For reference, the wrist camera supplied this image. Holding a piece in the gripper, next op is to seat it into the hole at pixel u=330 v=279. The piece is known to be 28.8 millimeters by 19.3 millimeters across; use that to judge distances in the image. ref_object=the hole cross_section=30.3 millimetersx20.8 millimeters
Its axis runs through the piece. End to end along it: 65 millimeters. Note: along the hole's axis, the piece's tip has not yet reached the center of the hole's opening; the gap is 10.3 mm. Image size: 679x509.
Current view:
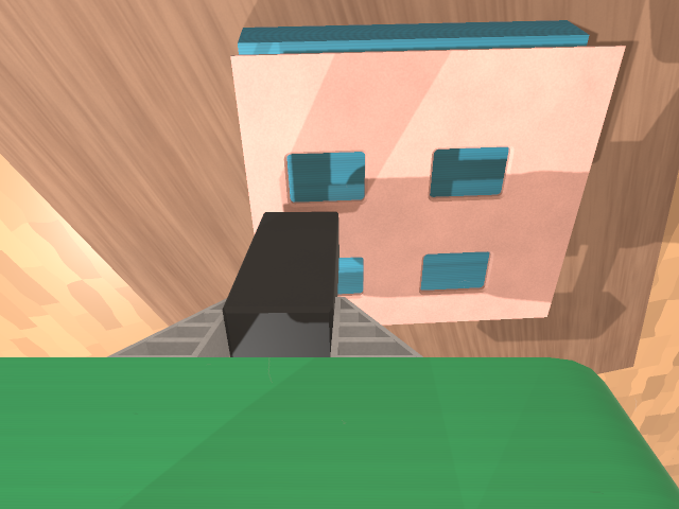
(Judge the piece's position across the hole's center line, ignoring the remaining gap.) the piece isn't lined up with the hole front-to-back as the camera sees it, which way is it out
forward, toward the camera
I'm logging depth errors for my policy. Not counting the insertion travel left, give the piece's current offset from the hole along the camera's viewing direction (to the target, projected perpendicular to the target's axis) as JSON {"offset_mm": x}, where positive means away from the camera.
{"offset_mm": -29}
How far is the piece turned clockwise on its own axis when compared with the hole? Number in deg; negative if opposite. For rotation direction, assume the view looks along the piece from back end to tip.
0
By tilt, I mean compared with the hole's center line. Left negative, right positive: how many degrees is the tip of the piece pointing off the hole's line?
4°
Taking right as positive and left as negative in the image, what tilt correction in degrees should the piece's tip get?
-4°
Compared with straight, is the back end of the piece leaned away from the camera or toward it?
Toward the camera
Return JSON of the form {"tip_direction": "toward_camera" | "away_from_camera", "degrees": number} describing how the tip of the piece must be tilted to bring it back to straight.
{"tip_direction": "toward_camera", "degrees": 3}
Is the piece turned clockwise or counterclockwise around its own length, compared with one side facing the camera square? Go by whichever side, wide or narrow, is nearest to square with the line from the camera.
Counterclockwise
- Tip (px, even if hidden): (302, 233)
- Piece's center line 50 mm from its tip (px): (286, 307)
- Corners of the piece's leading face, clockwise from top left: (266, 213), (335, 213), (336, 252), (270, 252)
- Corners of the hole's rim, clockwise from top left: (294, 261), (364, 258), (363, 296), (297, 299)
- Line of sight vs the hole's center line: 34 degrees
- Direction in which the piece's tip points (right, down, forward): [0.02, -0.47, 0.88]
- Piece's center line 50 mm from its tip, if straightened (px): (299, 313)
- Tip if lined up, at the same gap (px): (331, 292)
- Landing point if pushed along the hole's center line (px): (302, 221)
